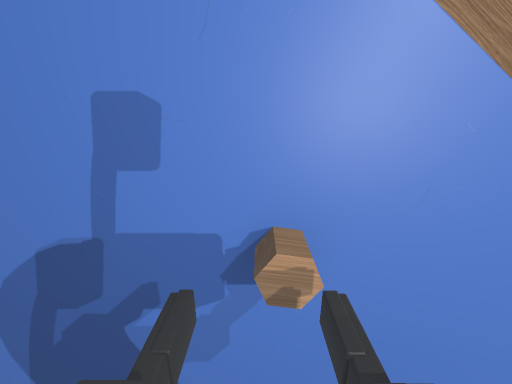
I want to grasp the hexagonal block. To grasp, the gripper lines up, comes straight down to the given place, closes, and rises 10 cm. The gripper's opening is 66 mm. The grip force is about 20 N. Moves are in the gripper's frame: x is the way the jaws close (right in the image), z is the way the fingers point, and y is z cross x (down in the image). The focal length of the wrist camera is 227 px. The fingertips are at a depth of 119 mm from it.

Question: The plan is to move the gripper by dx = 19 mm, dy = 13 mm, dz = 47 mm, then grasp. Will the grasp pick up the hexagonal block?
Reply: Yes.

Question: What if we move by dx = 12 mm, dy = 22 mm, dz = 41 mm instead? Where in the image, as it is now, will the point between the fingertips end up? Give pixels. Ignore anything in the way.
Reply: [274, 287]

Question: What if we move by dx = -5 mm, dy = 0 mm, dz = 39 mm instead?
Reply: [250, 261]

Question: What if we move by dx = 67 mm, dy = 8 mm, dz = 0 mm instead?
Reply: [383, 319]
